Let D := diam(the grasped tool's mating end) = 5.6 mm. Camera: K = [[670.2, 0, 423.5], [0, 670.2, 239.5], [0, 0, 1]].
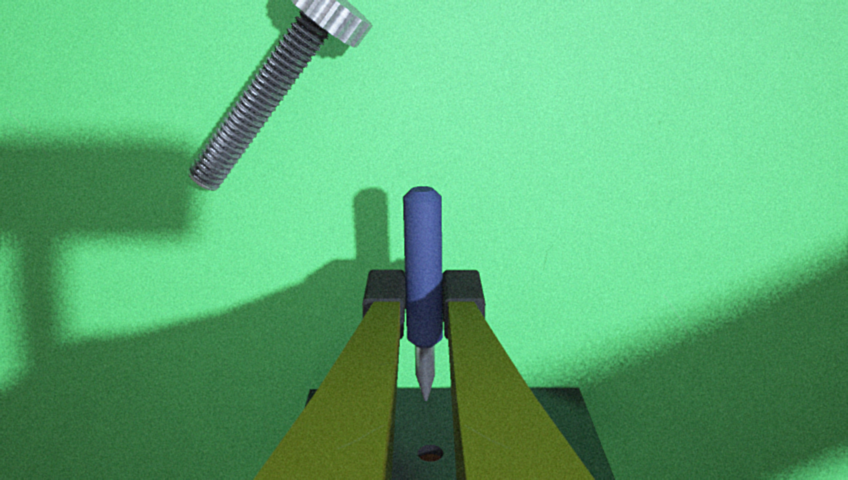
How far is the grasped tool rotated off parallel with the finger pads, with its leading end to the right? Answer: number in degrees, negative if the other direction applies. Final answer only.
0.9
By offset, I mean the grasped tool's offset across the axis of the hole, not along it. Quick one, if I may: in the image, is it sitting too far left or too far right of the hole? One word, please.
left
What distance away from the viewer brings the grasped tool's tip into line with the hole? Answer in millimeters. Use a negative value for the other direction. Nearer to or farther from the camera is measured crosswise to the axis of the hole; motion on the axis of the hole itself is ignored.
-0.2
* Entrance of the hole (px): [430, 453]
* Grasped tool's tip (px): [425, 400]
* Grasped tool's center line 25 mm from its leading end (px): [424, 319]
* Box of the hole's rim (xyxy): [417, 444, 443, 461]
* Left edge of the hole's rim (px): [417, 453]
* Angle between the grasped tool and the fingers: 89.6°
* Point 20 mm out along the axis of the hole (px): [430, 392]
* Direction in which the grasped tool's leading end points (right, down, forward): [0.02, 0.94, 0.35]
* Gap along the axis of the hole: 17.5 mm
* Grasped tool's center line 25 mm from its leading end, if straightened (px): [425, 318]
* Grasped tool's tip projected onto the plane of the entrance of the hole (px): [426, 452]
